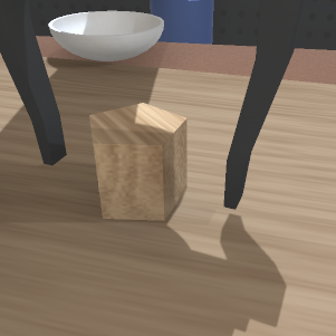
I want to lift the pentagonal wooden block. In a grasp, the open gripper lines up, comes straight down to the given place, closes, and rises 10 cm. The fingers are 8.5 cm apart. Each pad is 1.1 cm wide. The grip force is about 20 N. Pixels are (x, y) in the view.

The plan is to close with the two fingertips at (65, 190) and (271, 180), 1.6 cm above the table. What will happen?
It's held firmly, and lifts cleanly.
